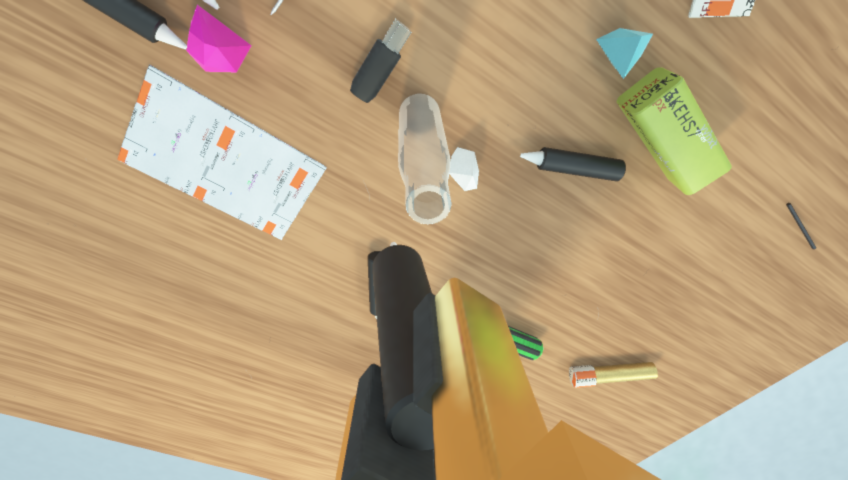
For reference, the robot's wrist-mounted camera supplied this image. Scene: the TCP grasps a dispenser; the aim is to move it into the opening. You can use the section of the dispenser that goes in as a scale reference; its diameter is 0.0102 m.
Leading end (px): (393, 244)
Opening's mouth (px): (428, 205)
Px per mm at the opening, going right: 2.2
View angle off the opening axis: 30.5 deg
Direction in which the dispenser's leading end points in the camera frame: [-0.15, -0.44, 0.89]
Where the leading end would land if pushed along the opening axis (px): (395, 189)
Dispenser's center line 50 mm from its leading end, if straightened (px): (389, 357)

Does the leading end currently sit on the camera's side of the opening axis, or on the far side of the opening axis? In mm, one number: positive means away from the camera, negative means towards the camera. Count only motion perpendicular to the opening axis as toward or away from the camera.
-8.8

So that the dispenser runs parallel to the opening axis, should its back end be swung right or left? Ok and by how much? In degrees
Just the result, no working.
Left, 6.4 deg

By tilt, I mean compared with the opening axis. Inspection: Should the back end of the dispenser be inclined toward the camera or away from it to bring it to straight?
The back end should be inclined 8.5° away from the camera.

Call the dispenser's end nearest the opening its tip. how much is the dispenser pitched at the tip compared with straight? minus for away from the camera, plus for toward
-8.5°
